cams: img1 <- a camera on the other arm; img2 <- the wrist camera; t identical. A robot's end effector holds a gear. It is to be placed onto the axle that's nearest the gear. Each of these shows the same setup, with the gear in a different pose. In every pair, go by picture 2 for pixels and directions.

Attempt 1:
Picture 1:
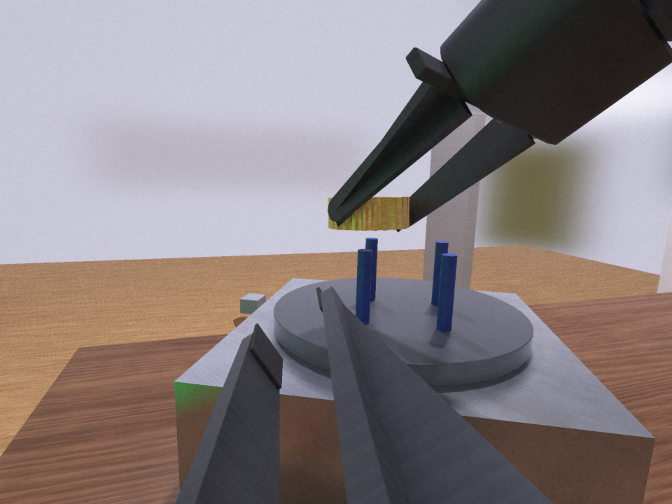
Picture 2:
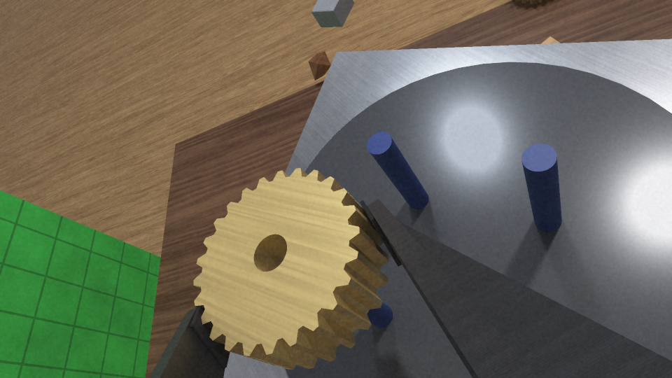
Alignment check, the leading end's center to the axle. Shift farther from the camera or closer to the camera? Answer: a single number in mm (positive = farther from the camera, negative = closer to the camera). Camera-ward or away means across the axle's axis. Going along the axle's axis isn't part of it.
+2
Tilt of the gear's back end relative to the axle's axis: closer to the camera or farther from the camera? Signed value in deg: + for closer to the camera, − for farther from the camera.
-3
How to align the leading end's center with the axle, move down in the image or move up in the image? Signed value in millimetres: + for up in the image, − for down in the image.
+1
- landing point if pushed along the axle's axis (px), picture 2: (330, 289)

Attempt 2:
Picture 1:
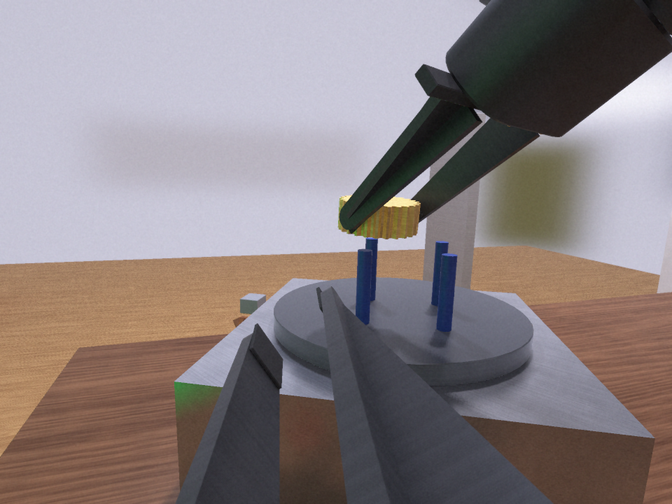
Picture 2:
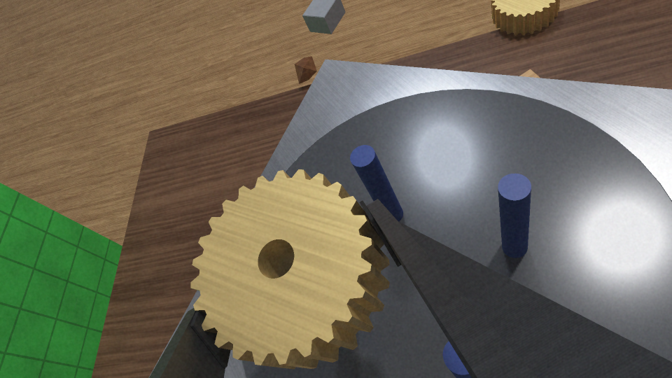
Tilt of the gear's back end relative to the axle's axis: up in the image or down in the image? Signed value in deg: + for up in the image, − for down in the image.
-5
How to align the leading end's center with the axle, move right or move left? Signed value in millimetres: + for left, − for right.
+8
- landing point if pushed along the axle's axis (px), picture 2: (321, 289)

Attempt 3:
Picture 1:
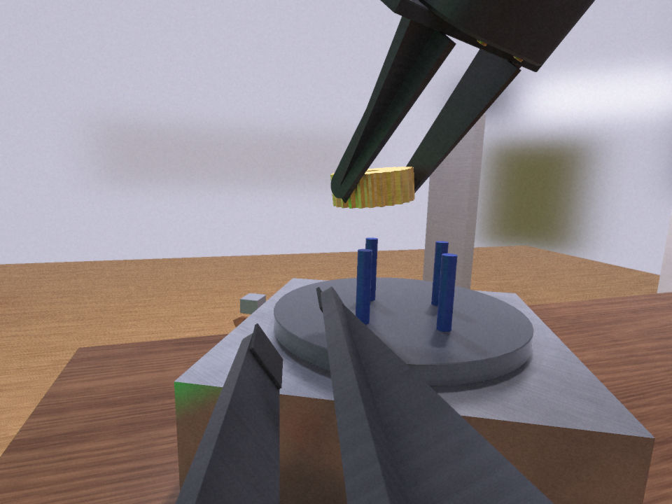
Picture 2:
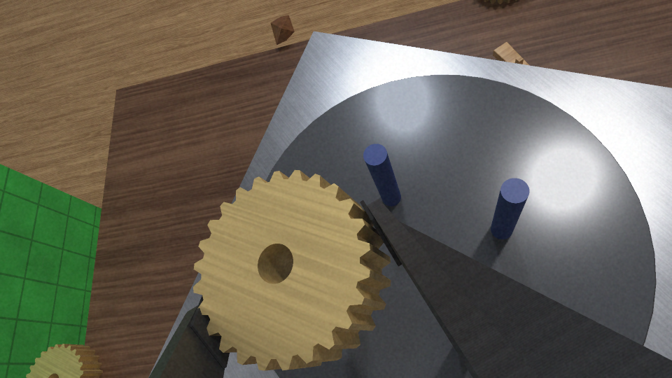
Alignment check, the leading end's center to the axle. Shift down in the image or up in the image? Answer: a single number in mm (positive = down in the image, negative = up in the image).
-3
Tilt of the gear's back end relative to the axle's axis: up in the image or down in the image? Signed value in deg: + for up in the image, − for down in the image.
-3
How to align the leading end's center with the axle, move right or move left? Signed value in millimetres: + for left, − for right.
+4
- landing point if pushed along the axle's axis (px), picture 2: (333, 290)

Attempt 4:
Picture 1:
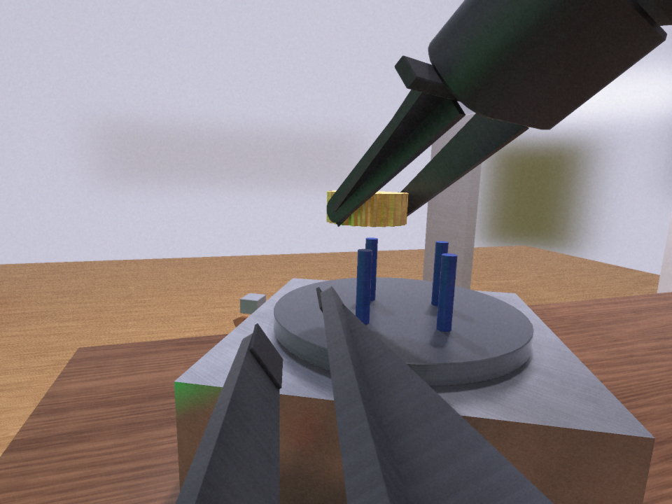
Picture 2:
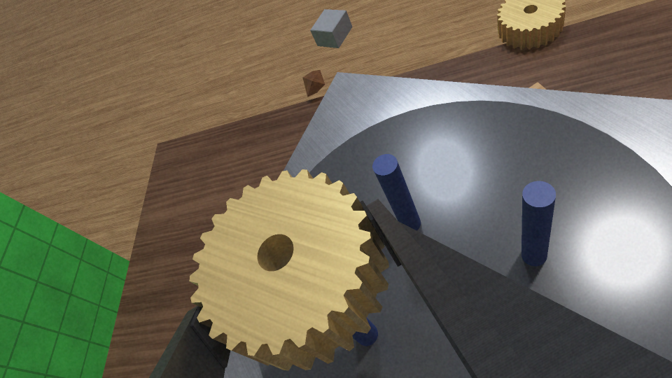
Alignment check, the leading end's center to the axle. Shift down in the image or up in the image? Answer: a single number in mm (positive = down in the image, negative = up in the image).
0
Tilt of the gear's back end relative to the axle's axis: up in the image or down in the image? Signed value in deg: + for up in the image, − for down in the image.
0
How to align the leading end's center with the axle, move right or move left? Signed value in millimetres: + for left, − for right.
0
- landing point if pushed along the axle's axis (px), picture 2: (325, 297)
